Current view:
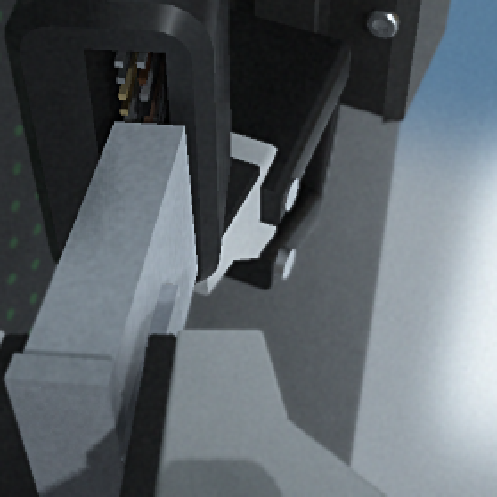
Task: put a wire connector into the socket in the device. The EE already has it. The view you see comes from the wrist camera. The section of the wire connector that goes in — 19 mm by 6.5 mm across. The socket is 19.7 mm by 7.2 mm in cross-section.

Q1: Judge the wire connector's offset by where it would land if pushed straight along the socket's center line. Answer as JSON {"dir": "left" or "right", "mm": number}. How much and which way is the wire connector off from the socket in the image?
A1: {"dir": "right", "mm": 4}
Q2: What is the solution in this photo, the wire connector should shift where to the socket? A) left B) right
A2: A
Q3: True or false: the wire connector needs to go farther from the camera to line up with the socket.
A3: False
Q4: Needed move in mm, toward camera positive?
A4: 6 mm
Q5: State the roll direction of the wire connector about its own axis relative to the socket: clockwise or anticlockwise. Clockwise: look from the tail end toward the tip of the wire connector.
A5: anticlockwise
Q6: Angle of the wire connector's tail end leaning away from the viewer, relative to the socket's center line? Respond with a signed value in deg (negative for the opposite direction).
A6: -4
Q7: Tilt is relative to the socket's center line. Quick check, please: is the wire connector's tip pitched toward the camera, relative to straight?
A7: No
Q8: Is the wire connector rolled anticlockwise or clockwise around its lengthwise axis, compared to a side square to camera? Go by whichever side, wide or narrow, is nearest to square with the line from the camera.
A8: anticlockwise
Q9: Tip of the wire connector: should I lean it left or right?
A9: Left.
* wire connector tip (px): (159, 198)
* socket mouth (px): (133, 131)
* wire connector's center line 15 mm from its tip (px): (122, 320)
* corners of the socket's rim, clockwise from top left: (83, 49), (165, 52), (176, 202), (105, 199)
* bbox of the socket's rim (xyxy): [83, 49, 176, 202]
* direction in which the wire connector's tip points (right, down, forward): [0.08, -0.58, 0.81]
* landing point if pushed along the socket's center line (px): (162, 180)
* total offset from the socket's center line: 7 mm
